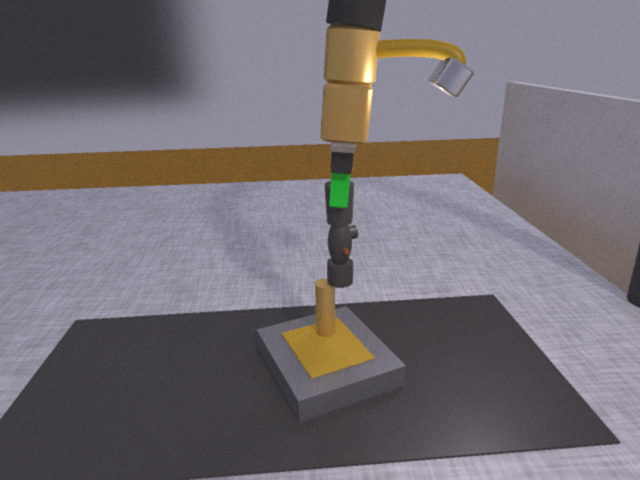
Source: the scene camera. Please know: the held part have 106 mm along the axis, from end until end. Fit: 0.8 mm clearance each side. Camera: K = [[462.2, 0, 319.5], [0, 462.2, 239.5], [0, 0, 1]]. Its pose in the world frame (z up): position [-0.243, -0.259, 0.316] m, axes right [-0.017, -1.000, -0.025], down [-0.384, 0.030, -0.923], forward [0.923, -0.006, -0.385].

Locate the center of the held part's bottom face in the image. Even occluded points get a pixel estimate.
[340, 281]

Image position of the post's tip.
[324, 283]

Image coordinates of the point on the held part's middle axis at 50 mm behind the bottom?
[339, 237]

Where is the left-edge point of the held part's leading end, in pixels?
[327, 282]

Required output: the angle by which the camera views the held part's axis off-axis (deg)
62 degrees

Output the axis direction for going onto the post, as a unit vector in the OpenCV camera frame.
[0.02, 0.92, 0.38]

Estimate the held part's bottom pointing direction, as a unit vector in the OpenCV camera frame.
[0.02, 0.92, 0.38]

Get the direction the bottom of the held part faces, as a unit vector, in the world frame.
[0.00, 0.00, -1.00]

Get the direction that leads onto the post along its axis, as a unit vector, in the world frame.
[0.00, 0.00, -1.00]

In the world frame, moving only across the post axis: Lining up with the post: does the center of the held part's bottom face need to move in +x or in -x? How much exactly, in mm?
Can't tell exactly from this view: probably between 0.0 mm and 10.0 mm +x. A closer look or another angle would help.

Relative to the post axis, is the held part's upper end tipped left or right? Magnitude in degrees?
0 degrees

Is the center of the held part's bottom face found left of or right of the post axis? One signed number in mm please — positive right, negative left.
16.1

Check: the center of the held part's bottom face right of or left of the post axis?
Right

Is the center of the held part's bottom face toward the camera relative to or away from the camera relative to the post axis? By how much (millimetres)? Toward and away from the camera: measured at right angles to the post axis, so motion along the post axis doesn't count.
Unclear from this view: probably between 7.0 mm toward and 3.0 mm away. A closer look or another angle would help.
